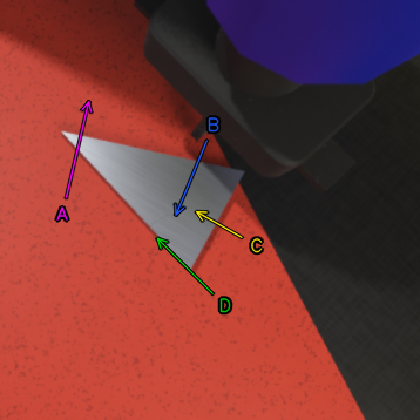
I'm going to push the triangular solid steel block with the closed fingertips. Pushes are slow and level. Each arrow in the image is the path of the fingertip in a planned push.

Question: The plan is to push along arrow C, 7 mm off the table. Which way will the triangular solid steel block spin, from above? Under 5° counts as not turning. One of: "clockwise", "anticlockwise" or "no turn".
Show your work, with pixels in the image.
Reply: The push goes from [242, 237] to [196, 211].
In the image, it goes mostly left.
The center of mass is at [163, 191].
The push's line passes through the center of mass.
Pushing left, through the center of mass, slides it with almost no turn.
Answer: no turn
